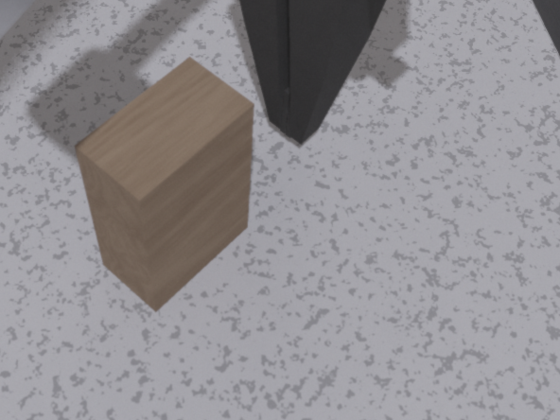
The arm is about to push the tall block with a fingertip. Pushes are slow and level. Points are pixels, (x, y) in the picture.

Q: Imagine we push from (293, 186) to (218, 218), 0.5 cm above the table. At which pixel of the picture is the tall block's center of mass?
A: (171, 191)

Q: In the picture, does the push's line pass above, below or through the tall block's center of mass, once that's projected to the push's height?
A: Through it

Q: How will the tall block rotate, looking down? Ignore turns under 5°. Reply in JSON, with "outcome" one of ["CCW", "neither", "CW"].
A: {"outcome": "neither"}
